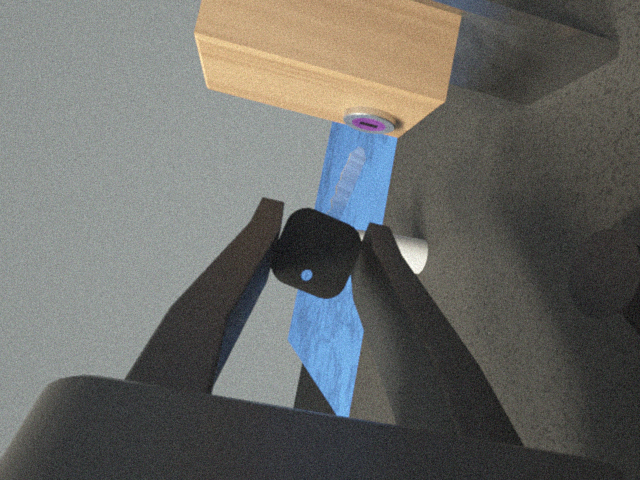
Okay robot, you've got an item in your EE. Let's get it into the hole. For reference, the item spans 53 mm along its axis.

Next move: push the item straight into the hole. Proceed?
No. Tilt the item's rear end 11 deg right, pivoting on its leading end. Move the item 0.12 cm right and 0.10 cm farther from the camera. Then guide it straight in.
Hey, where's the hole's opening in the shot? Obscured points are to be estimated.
[368, 124]
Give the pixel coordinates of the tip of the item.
[360, 148]
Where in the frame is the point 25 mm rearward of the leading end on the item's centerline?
[332, 214]
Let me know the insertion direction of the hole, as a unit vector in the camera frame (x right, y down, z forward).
[0.20, -0.98, 0.08]
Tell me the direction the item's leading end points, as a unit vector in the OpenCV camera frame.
[0.39, -0.92, 0.04]
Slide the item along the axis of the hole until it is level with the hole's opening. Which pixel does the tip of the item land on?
[365, 123]
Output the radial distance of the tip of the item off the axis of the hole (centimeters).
0.15
